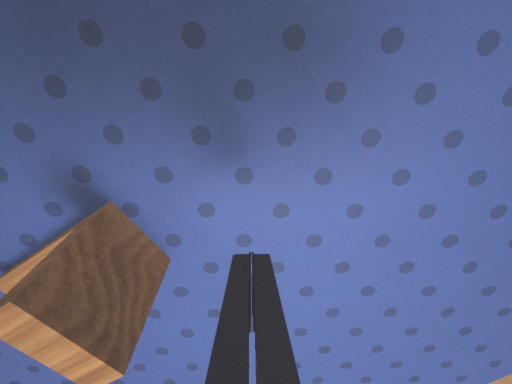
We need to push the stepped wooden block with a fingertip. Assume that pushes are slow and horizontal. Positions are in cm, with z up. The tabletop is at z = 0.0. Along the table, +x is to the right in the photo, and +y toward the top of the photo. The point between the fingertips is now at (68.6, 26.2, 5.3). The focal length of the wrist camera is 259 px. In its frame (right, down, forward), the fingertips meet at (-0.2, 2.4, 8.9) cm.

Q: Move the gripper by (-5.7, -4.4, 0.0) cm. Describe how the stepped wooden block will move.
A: It slides, and turns clockwise by about 20° (seen from above).

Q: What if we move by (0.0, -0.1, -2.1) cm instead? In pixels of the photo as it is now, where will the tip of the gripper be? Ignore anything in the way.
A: (251, 229)

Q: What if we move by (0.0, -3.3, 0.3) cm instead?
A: (252, 334)

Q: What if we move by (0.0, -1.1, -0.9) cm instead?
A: (251, 269)

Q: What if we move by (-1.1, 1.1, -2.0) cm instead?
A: (223, 206)

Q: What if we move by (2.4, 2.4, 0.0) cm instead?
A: (329, 200)
